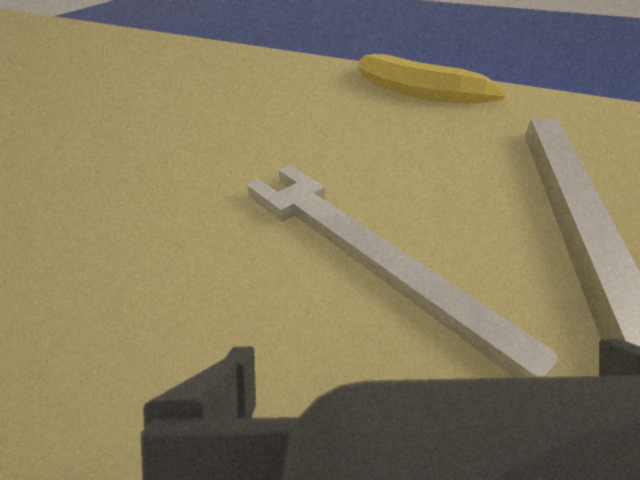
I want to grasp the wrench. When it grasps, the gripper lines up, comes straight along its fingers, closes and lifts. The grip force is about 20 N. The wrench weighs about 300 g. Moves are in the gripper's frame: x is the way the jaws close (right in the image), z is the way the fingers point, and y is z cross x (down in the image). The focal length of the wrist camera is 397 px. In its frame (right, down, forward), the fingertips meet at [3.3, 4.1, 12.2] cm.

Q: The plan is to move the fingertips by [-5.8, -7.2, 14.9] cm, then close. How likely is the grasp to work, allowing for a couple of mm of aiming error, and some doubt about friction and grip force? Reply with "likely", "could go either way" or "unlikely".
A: could go either way

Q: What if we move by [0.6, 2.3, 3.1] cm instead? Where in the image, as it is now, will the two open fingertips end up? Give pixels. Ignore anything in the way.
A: [286, 404] and [557, 399]

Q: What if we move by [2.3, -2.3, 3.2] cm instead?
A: [326, 285] and [600, 279]
